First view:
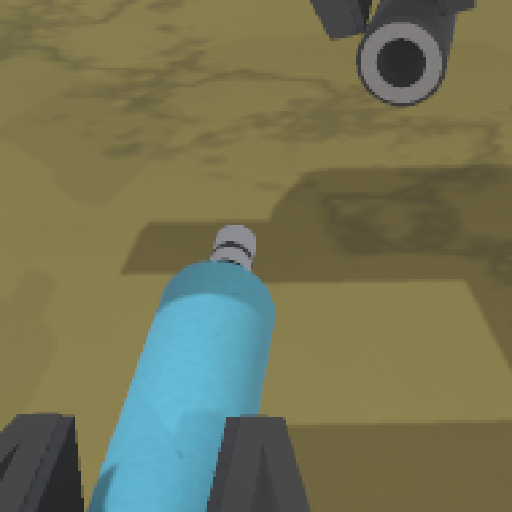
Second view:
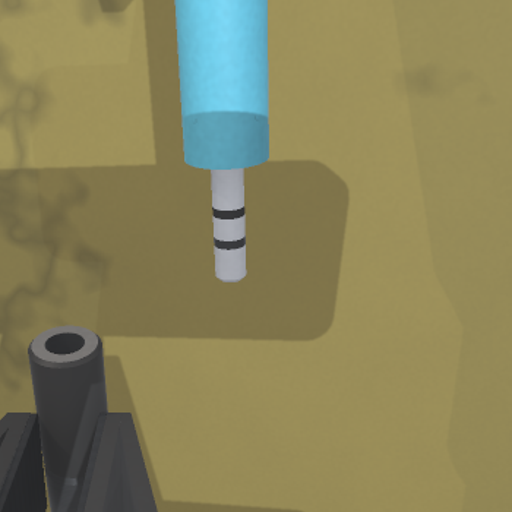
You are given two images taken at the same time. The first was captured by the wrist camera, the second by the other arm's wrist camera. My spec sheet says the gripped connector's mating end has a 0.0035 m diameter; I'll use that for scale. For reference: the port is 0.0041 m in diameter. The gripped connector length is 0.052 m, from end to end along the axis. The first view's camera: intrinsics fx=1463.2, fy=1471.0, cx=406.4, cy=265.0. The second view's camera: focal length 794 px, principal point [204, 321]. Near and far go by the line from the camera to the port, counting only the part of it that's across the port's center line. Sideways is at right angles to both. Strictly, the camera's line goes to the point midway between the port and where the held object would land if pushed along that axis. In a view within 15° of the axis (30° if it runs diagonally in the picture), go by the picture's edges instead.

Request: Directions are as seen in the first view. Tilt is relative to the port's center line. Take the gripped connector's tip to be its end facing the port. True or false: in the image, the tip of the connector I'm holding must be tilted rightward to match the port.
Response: True
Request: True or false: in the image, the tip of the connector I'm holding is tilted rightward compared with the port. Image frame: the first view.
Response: False
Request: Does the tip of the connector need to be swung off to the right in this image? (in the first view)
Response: Yes.
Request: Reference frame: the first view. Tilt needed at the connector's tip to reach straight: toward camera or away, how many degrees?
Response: Away, 3°
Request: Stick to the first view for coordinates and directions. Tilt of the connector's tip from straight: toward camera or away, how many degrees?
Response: Toward, 3°
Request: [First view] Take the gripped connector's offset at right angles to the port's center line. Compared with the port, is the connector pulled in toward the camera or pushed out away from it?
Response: Pushed out
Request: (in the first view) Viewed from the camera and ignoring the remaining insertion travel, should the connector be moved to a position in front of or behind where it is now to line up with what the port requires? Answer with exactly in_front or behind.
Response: in_front
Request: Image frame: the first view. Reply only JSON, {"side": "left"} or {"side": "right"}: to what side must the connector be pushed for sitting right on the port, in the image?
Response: {"side": "right"}
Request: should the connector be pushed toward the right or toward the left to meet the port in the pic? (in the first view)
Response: toward the right
